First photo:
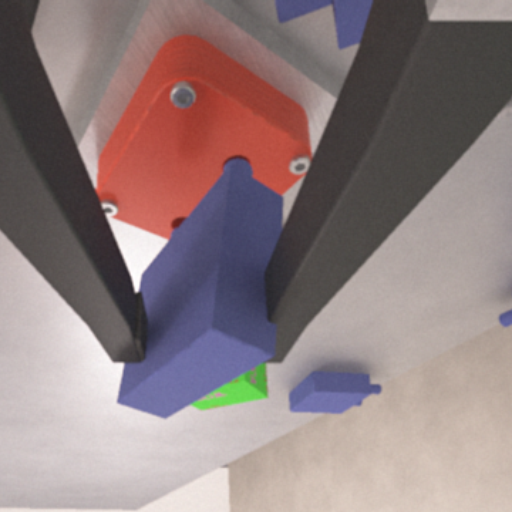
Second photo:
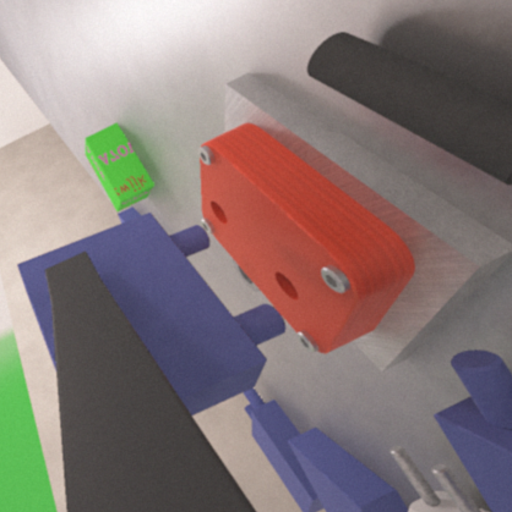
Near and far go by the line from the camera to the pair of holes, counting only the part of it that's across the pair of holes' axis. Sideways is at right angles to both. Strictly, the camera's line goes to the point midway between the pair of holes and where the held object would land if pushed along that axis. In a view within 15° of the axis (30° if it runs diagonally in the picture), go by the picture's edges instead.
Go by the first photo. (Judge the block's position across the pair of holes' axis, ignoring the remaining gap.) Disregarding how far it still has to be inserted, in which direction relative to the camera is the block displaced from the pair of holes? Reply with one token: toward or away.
toward
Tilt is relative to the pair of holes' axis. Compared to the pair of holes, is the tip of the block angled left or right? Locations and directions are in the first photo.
Right.
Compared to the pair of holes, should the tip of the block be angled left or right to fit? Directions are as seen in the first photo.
Left.
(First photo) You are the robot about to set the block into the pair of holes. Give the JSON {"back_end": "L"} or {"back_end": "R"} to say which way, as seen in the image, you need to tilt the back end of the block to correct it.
{"back_end": "R"}
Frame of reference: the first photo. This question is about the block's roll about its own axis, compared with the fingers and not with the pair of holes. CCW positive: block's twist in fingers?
-31°
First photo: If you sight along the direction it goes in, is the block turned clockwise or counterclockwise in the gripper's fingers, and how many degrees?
Clockwise, 31 degrees
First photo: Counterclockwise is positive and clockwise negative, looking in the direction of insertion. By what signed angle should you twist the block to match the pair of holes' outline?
-2°
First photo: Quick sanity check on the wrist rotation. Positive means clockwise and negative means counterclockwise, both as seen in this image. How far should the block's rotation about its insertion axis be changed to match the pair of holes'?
2°
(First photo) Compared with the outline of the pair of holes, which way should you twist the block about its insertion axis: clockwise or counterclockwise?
Twist it clockwise.
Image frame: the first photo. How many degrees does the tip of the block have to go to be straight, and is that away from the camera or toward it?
6°, toward the camera
